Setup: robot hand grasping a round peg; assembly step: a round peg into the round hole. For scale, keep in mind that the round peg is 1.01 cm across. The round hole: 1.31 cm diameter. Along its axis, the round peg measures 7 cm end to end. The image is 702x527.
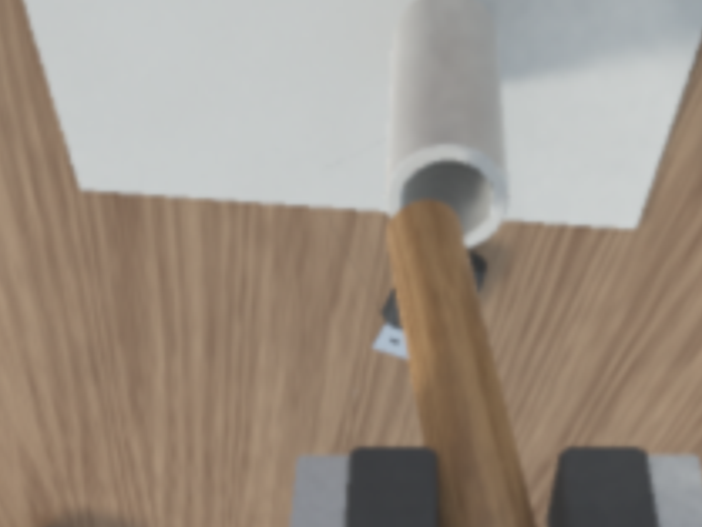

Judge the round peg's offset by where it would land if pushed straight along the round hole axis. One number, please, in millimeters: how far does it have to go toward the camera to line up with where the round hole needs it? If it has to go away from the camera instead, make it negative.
-2.3 mm

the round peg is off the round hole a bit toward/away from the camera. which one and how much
toward, 2.3 mm

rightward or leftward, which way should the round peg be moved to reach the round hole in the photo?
rightward

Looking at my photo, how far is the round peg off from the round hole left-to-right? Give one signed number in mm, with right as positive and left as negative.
-3.5 mm

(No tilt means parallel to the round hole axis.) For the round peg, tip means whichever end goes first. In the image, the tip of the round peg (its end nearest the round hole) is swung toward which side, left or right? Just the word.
left

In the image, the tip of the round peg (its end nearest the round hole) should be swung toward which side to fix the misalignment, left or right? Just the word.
right

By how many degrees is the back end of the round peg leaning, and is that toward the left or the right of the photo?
8.5°, toward the right.
